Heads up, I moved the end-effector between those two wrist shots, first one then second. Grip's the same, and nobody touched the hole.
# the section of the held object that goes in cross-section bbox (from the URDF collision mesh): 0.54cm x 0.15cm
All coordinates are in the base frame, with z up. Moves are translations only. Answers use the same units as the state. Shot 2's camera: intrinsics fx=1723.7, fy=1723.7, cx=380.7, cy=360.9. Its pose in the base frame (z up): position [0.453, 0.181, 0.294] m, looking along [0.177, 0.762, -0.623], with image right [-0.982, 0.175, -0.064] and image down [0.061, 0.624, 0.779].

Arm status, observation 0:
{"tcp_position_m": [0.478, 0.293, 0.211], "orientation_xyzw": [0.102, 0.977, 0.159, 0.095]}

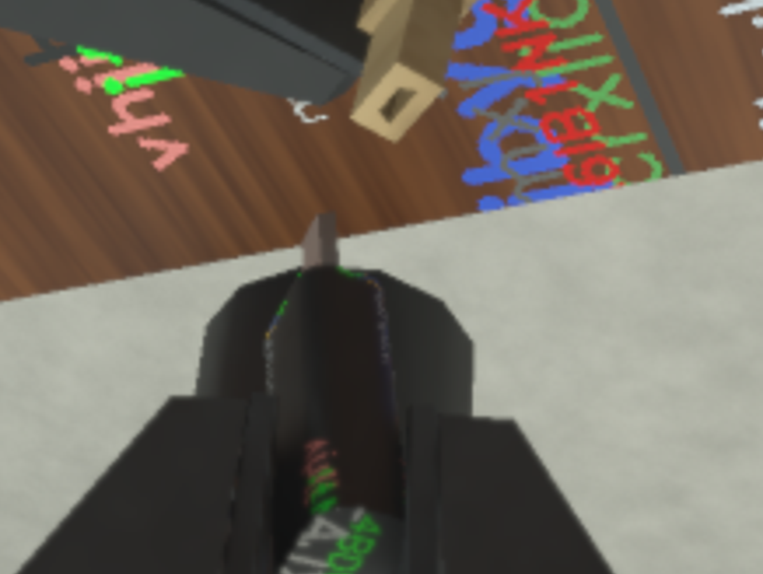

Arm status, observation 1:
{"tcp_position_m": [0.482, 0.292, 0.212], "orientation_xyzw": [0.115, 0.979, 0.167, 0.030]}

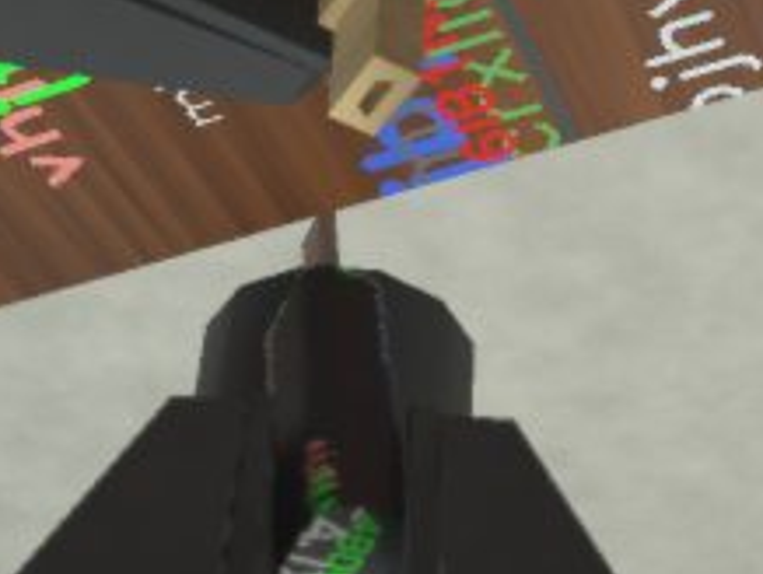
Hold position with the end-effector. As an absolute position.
[0.482, 0.292, 0.212]

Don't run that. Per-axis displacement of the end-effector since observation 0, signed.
[0.004, -0.001, 0.001]

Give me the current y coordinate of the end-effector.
0.292 m
